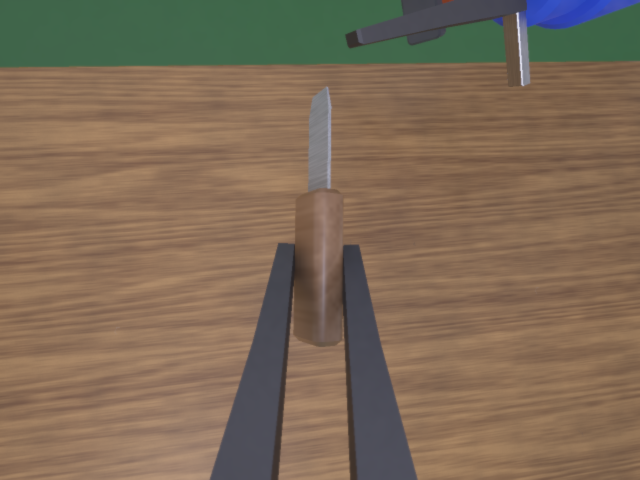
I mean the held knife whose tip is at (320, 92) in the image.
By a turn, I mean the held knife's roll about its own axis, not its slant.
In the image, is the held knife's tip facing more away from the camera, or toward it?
Away
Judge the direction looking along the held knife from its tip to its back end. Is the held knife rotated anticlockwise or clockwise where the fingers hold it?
Anticlockwise
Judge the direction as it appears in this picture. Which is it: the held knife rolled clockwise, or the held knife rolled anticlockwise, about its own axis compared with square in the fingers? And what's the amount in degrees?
Clockwise, 30°
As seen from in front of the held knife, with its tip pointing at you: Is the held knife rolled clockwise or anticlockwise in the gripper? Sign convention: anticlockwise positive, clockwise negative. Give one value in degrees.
30
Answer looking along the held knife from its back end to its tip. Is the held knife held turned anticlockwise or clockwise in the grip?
Clockwise
